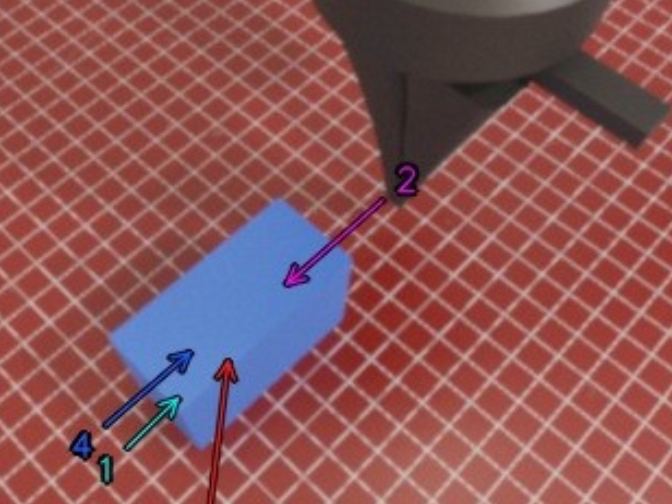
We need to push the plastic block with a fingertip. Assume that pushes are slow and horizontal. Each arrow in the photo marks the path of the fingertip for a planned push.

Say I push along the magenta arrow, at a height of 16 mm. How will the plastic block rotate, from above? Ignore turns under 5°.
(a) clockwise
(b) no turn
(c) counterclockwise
b
